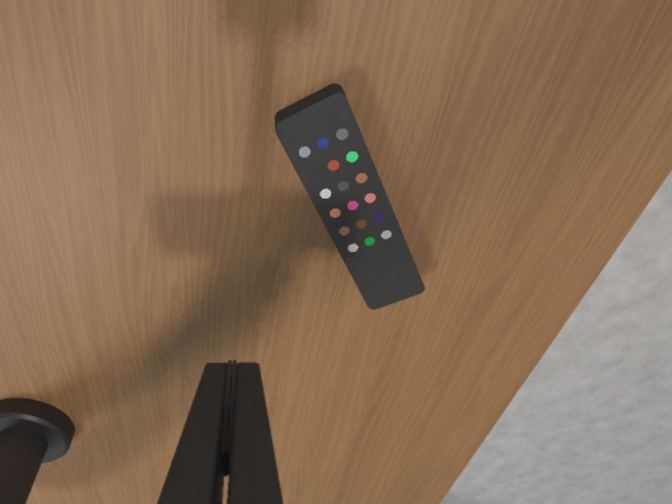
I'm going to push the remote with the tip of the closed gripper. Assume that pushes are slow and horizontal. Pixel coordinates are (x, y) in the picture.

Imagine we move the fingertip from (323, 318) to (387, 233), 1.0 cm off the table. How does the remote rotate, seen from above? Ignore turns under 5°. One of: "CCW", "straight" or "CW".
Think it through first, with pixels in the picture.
In the picture, it goes mostly up.
The center of mass is at (356, 212).
The push's line passes right of the center of mass.
Pushing up, right of the center of mass, turns it counterclockwise.
Answer: CCW
